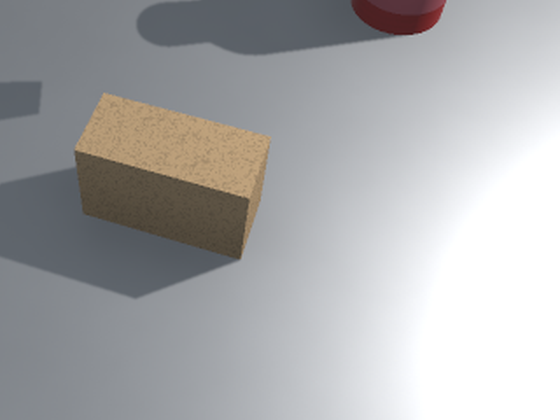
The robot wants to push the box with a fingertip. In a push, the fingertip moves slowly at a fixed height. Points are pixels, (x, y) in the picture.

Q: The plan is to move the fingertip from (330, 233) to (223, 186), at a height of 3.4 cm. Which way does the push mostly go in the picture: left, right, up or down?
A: left

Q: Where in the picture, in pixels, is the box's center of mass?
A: (172, 177)

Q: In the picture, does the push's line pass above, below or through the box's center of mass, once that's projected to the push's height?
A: Through it

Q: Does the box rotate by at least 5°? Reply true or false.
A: false
